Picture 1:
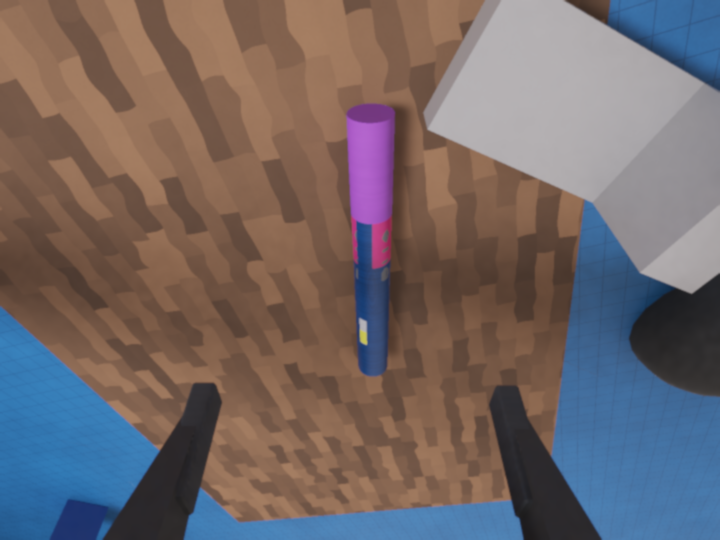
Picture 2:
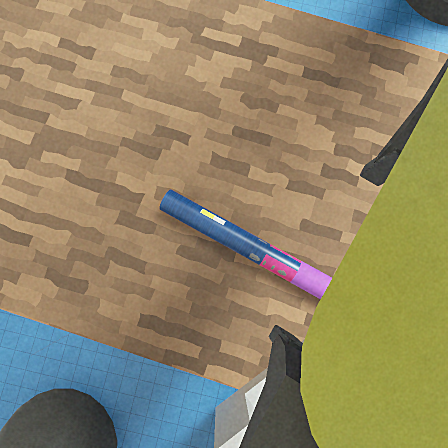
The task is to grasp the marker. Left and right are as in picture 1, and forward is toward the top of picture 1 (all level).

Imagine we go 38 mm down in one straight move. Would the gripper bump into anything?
No
